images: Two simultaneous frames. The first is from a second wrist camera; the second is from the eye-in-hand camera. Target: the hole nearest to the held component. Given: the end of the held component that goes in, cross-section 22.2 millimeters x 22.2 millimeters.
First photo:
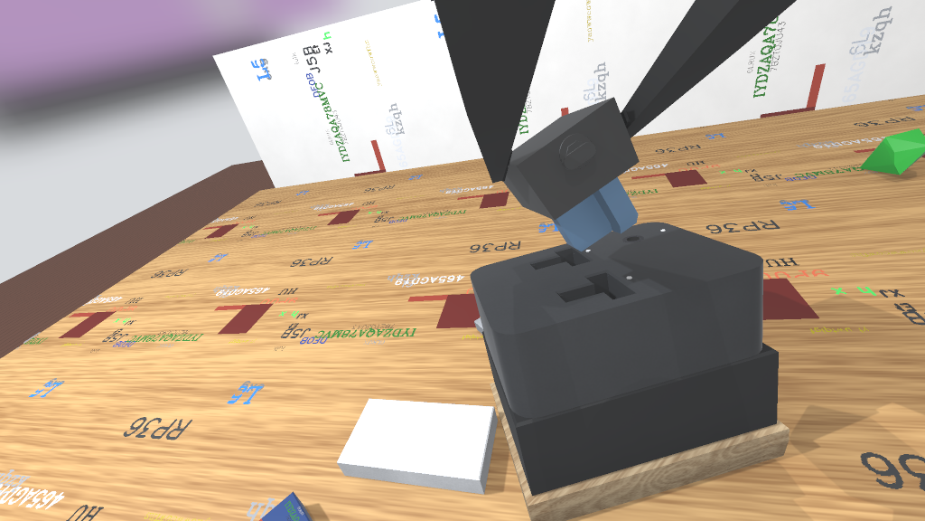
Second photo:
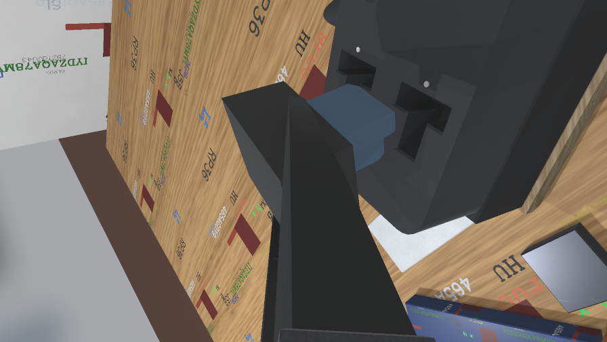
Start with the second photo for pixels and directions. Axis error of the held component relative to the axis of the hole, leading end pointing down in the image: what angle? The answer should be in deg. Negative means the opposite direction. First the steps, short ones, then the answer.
Leading end at [377, 124]
30 mm back along its center line: [293, 162]
If it were straight, that would be at [296, 136]
The difference has a component of 26.6 px down in the image
At about 3.44 px/mm, that's 26.6 / 3.44 = 7.7 mm
Its tail end leans asin(7.7 / 30) = 15° that way, so its leading end points up in the image
So: -15
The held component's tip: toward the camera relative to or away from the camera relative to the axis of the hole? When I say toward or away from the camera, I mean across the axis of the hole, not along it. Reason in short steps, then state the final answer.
The second photo: leading end at [377, 124], hole at [413, 125]
The first photo: leading end at [600, 234], hole at [591, 288]
Let g be the gap along the axis, d the offset away from the second photo's camera, and s the offset downward in the second photo
s ≈ -2.1 mm
In the second photo it looks 11.1 mm out along the axis: 0.69 g + 0.73 d + 0.01 s = 11.1
In the first photo it looks 5.6 mm across the axis (right is positive): -0.8 d - 0.6 s = 5.6
Solving: g = 21.9 mm, d = -5.4 mm
So: toward
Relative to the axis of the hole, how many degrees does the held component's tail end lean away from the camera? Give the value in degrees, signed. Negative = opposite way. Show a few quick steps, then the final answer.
If it were straight, the held component would be seen about 48° from end-on
It's seen about 64° from end-on
Its tail end leans 64 - 48 = 16° away from the camera, so its leading end points toward the camera
So: 16
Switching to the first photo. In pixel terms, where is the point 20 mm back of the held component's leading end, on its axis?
[572, 188]
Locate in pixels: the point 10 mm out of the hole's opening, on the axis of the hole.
[588, 265]
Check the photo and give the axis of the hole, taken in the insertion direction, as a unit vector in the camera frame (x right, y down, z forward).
[0.23, 0.92, 0.32]
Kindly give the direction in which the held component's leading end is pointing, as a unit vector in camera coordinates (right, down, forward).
[0.57, 0.79, 0.24]
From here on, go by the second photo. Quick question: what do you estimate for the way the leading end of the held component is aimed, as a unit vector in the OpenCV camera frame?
[0.88, -0.41, 0.23]
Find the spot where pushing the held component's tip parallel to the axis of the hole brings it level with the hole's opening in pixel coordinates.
[424, 117]
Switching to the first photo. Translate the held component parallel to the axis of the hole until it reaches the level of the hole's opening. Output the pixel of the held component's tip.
[607, 288]
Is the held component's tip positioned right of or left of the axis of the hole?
right
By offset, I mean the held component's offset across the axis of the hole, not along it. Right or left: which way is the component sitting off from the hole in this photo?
right
